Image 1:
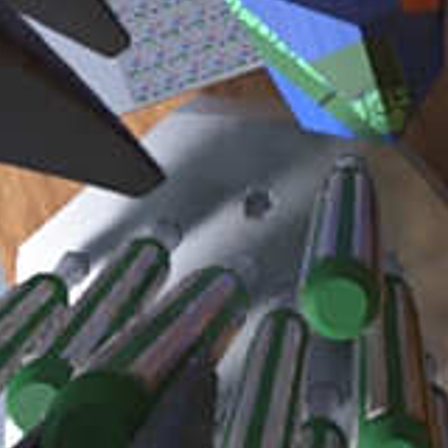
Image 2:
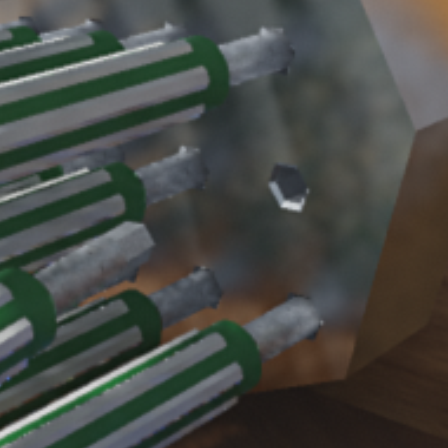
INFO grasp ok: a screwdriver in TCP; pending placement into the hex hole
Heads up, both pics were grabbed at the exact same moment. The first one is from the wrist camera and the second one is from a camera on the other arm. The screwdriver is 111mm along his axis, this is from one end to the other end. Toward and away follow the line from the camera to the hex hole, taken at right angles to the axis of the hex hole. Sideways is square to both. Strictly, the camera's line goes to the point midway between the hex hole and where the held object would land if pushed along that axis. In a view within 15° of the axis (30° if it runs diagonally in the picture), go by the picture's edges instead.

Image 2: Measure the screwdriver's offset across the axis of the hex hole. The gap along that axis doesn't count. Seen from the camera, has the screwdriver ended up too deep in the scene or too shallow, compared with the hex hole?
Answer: Too deep
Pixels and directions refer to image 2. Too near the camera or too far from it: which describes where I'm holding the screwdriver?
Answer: Too far from it.
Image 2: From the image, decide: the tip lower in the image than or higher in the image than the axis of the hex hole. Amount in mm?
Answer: 2.3 mm higher
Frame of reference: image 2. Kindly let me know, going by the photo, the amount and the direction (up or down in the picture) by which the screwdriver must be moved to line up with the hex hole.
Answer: Down, 2.3 mm
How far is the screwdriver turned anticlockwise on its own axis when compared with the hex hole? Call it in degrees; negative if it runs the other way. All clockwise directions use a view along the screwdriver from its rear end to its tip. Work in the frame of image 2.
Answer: -2.9
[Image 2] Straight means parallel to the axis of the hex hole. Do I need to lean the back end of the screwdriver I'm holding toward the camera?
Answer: No.
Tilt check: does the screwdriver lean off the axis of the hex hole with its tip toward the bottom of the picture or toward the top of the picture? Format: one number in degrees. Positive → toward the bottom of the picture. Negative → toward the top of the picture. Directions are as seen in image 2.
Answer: -5.9
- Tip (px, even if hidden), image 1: (241, 271)
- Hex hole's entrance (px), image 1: (257, 204)
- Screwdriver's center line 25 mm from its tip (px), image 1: (222, 292)
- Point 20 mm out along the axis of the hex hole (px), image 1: (248, 224)
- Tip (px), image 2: (139, 239)
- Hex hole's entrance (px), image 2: (288, 186)
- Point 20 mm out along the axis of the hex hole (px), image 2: (230, 211)
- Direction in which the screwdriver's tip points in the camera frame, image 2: [0.57, -0.22, 0.79]
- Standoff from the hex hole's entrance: 42.6 mm
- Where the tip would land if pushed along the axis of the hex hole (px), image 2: (271, 183)
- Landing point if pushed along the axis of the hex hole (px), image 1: (262, 219)
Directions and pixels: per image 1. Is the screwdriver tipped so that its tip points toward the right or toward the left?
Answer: Its tip points toward the right.
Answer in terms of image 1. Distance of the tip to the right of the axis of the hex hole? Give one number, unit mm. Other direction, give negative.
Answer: 3.7
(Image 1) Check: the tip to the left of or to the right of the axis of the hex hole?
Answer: Right
